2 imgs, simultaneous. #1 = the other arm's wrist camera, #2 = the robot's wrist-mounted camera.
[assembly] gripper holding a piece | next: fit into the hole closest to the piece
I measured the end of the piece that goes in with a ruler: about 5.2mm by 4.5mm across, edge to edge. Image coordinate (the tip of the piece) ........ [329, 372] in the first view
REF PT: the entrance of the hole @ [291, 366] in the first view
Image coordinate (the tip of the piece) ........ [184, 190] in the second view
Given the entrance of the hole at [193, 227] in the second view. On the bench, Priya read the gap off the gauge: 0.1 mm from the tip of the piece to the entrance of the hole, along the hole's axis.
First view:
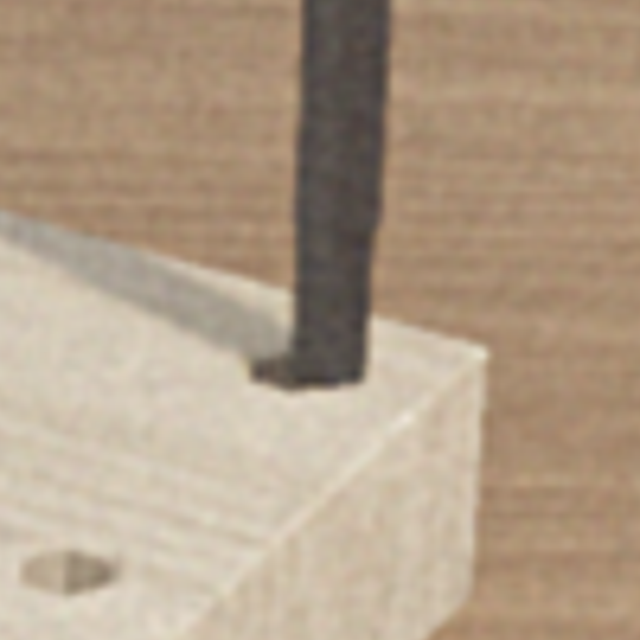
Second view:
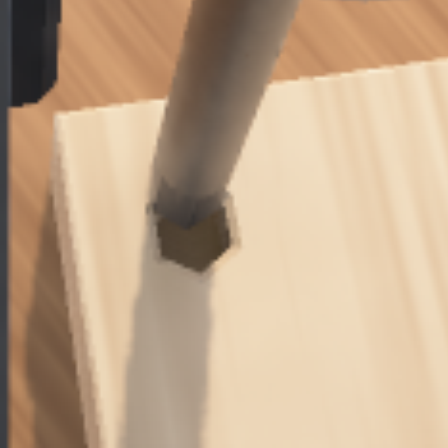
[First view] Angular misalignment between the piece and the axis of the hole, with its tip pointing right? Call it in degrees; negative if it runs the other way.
0
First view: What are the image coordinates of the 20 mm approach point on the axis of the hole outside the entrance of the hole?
[305, 59]
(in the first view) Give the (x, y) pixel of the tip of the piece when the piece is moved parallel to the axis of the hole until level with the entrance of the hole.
[329, 375]
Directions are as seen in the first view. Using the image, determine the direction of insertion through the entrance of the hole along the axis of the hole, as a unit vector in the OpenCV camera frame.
[-0.11, 0.88, 0.47]
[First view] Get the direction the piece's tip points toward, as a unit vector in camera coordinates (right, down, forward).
[-0.11, 0.88, 0.47]
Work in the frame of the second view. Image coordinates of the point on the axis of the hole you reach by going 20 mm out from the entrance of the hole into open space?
[220, 153]
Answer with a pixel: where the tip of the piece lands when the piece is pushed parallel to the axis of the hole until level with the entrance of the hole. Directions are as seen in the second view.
[184, 190]
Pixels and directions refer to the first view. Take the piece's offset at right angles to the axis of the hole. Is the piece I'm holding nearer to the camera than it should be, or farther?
It's nearer than it should be.
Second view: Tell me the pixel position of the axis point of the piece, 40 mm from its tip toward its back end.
[242, 10]
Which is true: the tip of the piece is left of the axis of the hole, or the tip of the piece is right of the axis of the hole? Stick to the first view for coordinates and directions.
Right
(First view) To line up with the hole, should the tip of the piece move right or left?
Left
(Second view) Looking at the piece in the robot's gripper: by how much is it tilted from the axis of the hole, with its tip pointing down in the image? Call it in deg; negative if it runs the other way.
0
